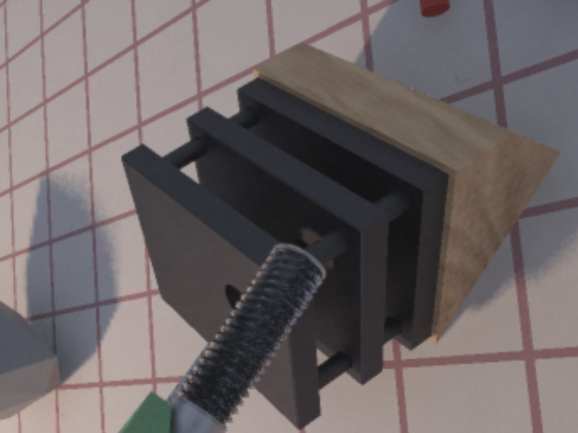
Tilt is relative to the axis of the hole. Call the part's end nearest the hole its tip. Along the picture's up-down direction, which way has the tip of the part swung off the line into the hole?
Upward

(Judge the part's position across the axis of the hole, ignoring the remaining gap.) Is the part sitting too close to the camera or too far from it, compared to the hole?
Too close

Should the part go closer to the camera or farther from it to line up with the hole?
Farther

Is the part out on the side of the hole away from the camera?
No

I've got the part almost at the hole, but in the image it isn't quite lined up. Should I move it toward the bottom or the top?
bottom
